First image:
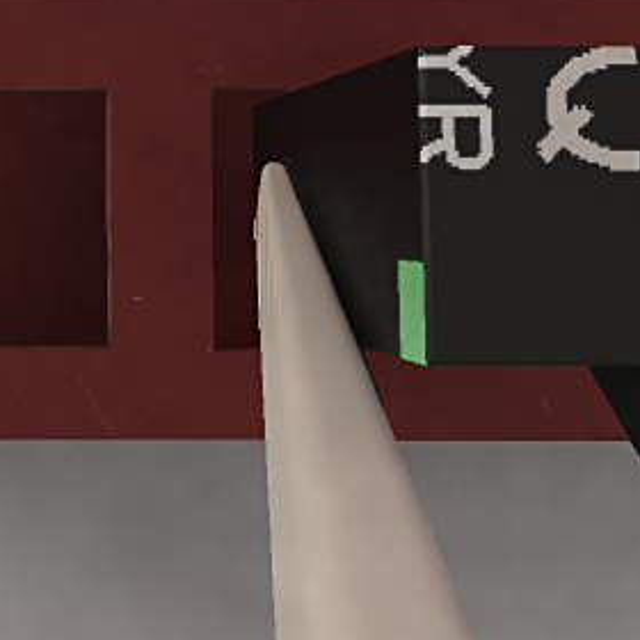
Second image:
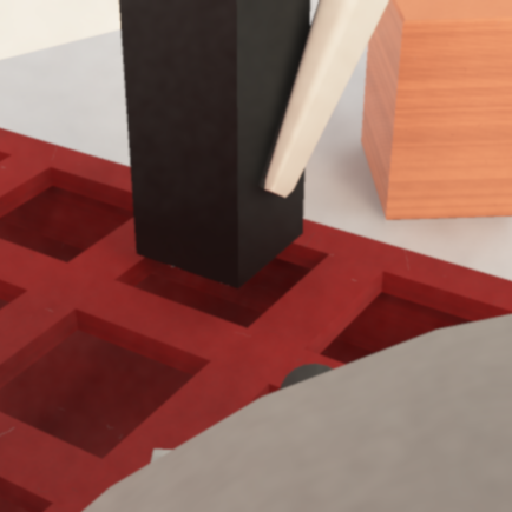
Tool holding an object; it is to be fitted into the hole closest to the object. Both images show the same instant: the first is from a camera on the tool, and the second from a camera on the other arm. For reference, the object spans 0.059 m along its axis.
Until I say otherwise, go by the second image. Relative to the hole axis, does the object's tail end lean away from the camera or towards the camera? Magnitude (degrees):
0°
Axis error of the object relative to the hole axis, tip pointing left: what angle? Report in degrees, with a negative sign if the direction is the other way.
0
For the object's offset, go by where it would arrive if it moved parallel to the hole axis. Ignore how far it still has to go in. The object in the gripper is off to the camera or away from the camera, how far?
To the camera, 1.0 mm.
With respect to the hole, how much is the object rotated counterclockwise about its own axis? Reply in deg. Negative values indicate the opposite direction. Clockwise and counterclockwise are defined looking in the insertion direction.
0
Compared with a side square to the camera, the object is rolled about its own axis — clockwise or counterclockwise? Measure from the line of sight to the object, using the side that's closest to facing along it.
Clockwise
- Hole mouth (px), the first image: (343, 218)
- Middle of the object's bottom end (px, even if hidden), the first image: (355, 209)
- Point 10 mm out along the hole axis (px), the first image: (368, 219)
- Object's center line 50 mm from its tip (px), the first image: (531, 205)
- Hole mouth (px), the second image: (223, 266)
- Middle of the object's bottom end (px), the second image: (220, 245)
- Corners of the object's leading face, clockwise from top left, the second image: (139, 255), (204, 206), (299, 235), (237, 289)
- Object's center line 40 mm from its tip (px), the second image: (217, 49)
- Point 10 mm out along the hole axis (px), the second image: (222, 223)
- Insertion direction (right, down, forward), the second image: [0.03, 0.80, 0.59]
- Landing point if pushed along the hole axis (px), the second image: (220, 269)
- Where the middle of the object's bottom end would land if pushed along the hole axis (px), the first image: (342, 209)
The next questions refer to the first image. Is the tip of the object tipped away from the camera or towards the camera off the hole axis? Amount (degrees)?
0°
